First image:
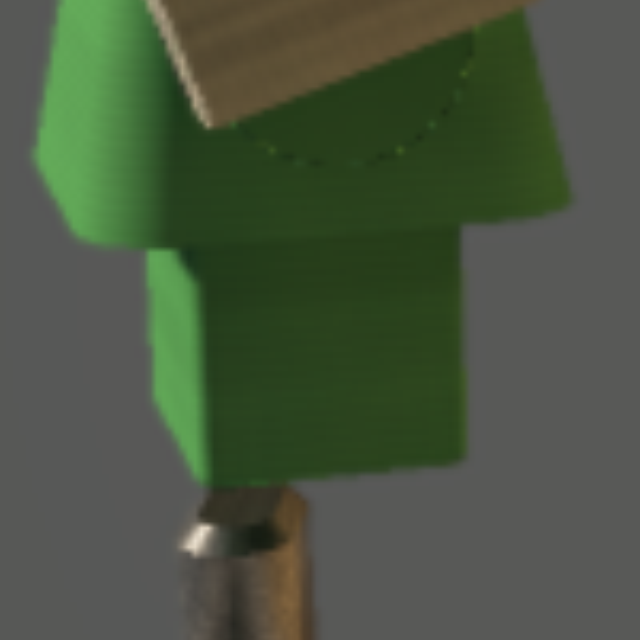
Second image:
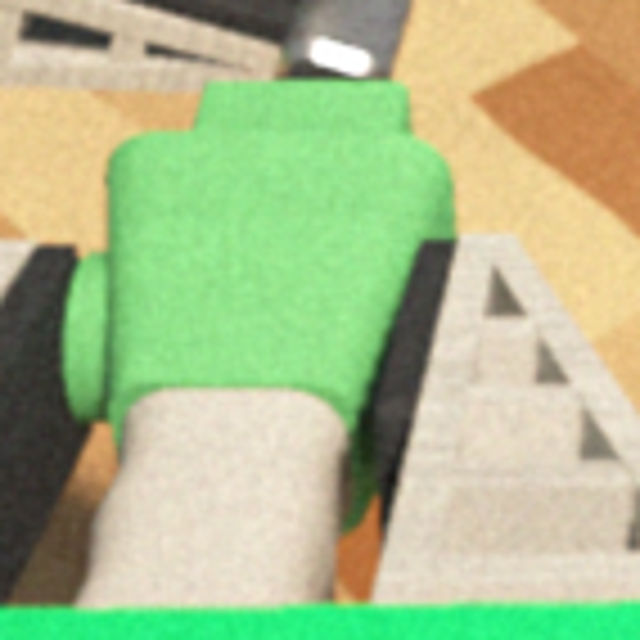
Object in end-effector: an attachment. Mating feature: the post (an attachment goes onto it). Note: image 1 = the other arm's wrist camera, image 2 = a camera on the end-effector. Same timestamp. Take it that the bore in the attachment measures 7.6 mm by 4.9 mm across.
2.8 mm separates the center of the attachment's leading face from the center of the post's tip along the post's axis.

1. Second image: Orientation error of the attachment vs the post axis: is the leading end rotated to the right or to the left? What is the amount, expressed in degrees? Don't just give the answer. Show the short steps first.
Leading end at [313, 142]
30 mm back along its center line: [230, 502]
If it were straight, that would be at [199, 492]
The difference has a component of 32.0 px to the right
At about 19.17 px/mm, that's 32.0 / 19.17 = 1.7 mm
Its back end leans asin(1.7 / 30) = 3° that way, so its leading end points to the left
Answer: 3° left
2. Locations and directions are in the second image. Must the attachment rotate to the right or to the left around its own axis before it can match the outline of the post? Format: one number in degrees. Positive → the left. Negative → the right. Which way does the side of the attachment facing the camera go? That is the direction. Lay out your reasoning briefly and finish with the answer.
Across its leading end, its midline runs from [212, 142] to [415, 142]
Matched to the post, that would run from [214, 115] to [412, 169]
So it's rolled about 19° to the left
Answer: -19
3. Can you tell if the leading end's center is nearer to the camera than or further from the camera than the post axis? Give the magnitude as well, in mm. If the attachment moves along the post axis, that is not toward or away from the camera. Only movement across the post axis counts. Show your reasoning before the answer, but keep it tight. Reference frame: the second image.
The second image: leading end at [313, 142], post at [330, 83]
The first image: leading end at [307, 432], post at [242, 500]
Let g be the gap along the axis, d the offset away from the second image's camera, and s the offset to the right in the second image
s ≈ 0.2 mm
In the second image it looks 3.8 mm out along the axis: 0.62 g + 0.79 d = 3.8
In the first image it looks 2.5 mm out along the axis: 0.93 g - 0.07 d + 0.35 s = 2.5
Solving: g = 2.8 mm, d = 2.6 mm
Answer: 2.6 mm further
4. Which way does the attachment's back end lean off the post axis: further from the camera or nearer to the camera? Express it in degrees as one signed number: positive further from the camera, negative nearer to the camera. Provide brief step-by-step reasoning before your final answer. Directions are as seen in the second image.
Leading end at [313, 142]
30 mm back along its center line: [230, 502]
If it were straight, that would be at [199, 492]
The difference has a component of 1.6 px further from the camera
At about 13.29 px/mm, that's 1.6 / 13.29 = 0.1 mm
Its back end leans asin(0.1 / 30) = 0° that way
Answer: 0
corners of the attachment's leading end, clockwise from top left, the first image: [152, 401], [401, 377], [472, 465], [201, 494]
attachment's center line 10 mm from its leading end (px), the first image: [296, 184]
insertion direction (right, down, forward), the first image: [0.00, 0.96, 0.29]
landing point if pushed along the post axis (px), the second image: [322, 116]
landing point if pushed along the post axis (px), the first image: [311, 498]
